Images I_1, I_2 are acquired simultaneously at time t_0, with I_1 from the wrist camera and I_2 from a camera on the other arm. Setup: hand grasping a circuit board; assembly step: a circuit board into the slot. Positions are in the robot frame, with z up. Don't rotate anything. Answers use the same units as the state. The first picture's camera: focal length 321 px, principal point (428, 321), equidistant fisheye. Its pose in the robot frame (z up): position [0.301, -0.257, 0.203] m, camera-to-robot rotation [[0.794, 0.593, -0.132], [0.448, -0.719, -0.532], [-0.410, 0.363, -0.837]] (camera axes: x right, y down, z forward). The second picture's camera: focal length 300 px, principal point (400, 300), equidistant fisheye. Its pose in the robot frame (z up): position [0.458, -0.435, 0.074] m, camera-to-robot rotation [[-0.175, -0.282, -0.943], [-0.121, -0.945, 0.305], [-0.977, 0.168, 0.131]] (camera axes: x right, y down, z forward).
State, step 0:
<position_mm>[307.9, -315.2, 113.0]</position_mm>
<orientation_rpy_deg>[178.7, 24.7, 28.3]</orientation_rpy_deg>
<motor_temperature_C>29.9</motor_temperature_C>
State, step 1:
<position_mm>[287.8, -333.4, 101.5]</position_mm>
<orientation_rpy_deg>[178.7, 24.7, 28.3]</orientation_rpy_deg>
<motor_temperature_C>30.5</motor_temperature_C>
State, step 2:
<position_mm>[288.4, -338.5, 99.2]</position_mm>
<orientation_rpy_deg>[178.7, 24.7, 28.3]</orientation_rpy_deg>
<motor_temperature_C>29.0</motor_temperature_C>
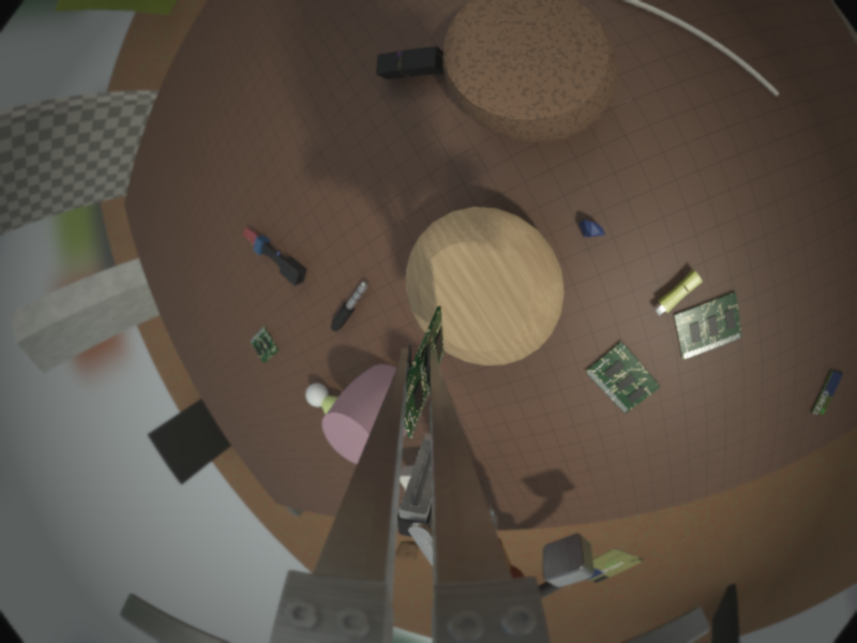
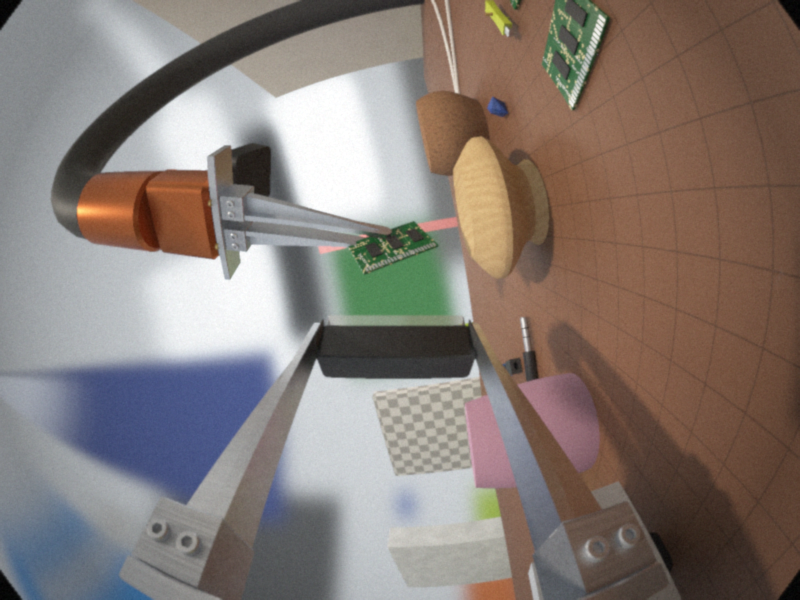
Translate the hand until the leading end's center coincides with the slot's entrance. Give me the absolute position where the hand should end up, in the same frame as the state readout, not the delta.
[313.8, -382.7, 103.5]
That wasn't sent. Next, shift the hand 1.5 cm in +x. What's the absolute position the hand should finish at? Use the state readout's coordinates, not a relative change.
[303.4, -338.5, 99.2]
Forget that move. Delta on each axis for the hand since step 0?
[-19.5, -23.3, -13.8]
